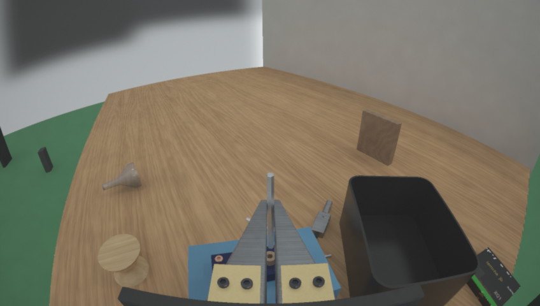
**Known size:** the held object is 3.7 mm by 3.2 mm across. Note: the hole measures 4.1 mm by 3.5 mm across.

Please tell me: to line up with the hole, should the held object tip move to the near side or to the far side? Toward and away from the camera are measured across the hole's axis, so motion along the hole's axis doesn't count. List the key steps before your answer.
Tip at (270, 246), hole at (269, 256)
Gap along the axis ≈ 14.4 mm
Pushed straight in, it lands at (270, 260)
Its miss has a component of 4.4 px to the near side
Scale that way ≈ 1.22 px/mm
Offset = 4.4 / 1.22 = 3.6 mm
So: far side
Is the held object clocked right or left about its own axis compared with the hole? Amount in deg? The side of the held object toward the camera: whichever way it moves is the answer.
Hard to tell from this view: probably between 22 degrees left and 30 degrees right. A closer look or another angle would help.
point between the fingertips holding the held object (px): (270, 202)
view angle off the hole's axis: 36 degrees
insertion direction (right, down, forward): [0.01, 0.88, 0.48]
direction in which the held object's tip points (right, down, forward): [0.01, 0.88, 0.48]
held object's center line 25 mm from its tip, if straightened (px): (270, 217)
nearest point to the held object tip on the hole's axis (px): (269, 242)
